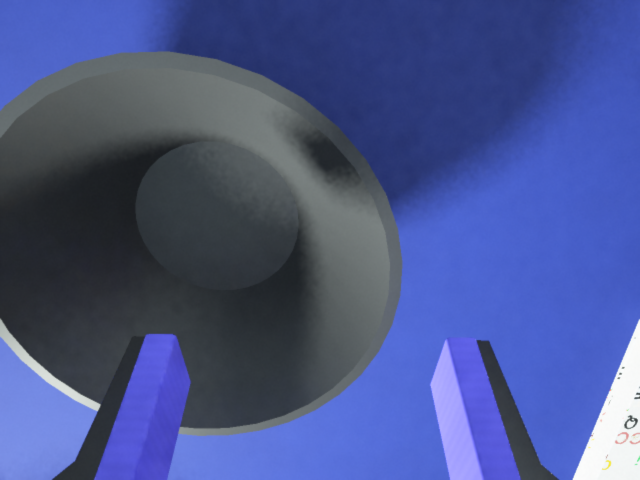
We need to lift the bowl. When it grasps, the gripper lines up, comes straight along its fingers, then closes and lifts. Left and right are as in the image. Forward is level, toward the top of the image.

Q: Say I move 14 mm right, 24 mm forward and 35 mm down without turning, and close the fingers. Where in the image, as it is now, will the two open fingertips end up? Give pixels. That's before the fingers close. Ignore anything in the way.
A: [248, 223] and [464, 226]

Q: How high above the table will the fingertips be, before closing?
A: 29 mm

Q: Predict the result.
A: It swings in the fingers, since they grip too far from its center of mass.
